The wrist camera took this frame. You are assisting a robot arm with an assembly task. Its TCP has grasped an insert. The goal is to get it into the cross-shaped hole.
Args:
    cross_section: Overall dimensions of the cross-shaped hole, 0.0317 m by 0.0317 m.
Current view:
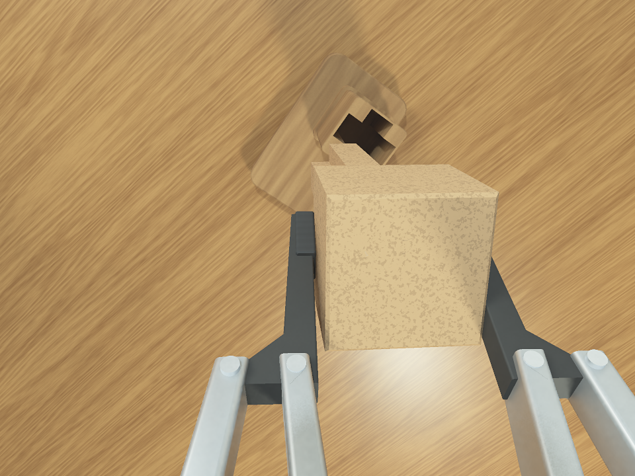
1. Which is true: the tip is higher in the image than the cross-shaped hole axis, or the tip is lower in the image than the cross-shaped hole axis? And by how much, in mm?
11 mm lower
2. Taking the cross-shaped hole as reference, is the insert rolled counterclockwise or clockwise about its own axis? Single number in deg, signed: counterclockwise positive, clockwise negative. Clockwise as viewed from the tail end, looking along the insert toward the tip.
34.9
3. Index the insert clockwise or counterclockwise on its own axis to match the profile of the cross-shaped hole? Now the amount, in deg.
34.9° clockwise
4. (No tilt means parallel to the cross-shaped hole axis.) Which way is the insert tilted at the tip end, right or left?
Left
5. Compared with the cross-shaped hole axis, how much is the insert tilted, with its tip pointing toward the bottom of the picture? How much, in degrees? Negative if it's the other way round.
2.3
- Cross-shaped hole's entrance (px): (364, 141)
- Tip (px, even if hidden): (341, 174)
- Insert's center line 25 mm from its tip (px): (349, 185)
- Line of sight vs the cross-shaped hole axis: 13.2°
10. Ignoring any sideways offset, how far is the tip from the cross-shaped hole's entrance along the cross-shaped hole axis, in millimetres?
Unclear from nearly end-on: roughly 21 to 50 mm. A side view would help.
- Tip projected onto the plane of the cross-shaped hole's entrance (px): (336, 161)
